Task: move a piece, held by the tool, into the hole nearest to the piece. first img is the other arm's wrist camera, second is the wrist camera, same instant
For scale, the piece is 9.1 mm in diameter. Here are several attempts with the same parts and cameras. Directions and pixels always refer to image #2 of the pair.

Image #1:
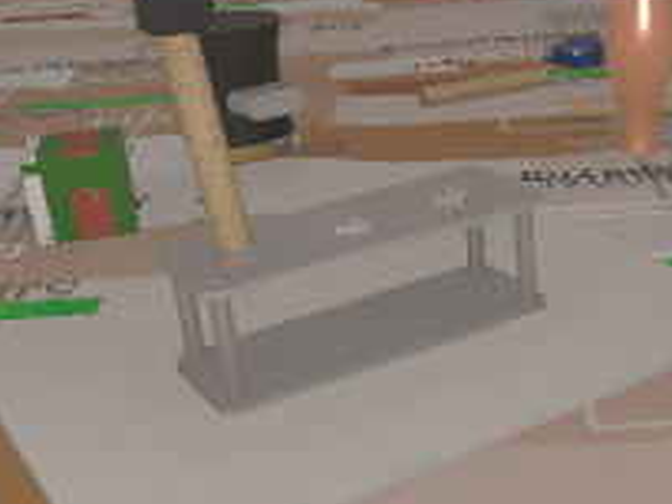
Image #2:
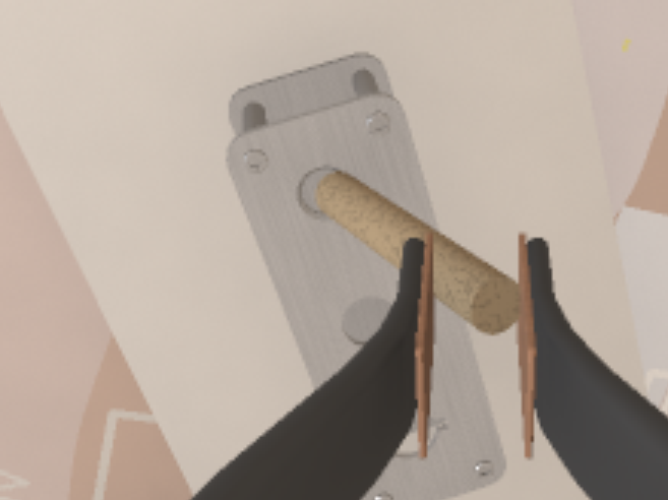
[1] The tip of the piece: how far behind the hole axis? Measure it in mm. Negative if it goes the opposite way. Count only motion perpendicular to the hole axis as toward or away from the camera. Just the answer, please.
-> -0.2
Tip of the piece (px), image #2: [337, 193]
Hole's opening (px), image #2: [326, 193]
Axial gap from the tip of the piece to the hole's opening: 1.6 mm

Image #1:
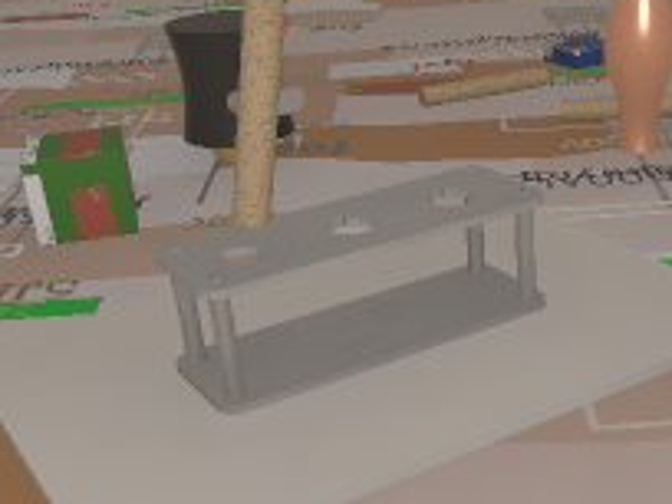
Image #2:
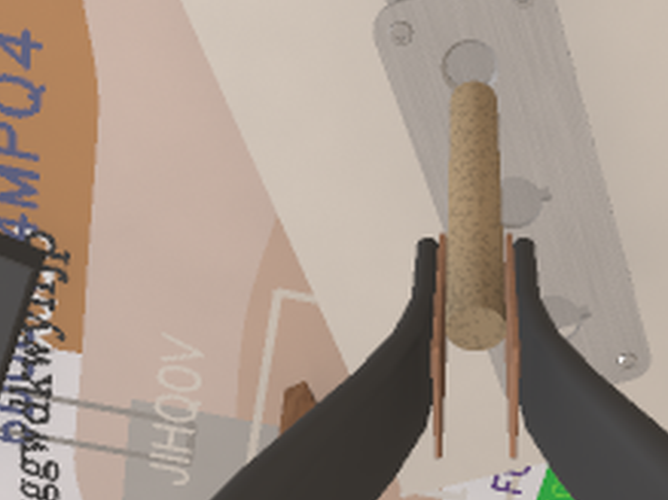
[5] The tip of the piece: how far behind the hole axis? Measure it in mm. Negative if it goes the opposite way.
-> 4.0
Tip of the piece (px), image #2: [473, 101]
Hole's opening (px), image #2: [470, 68]
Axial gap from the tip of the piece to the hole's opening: 8.2 mm

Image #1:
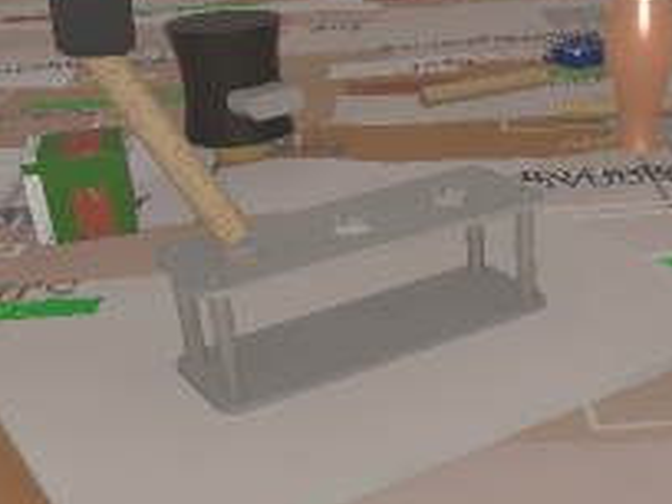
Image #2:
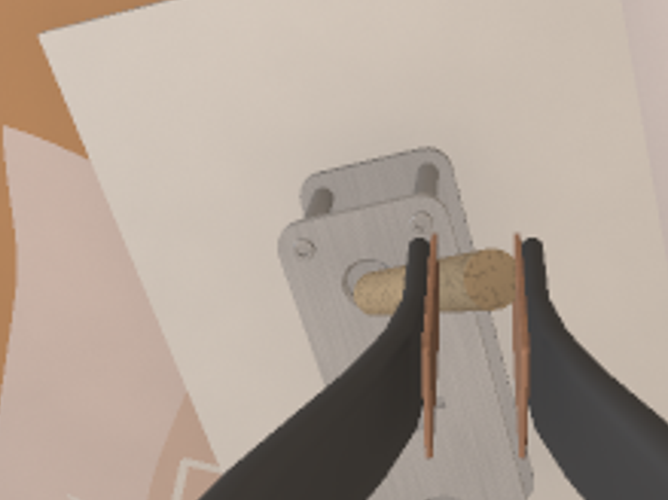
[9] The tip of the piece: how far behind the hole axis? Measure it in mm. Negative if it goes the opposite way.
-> 0.1
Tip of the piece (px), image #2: [375, 293]
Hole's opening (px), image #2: [369, 284]
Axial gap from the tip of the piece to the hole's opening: 3.4 mm
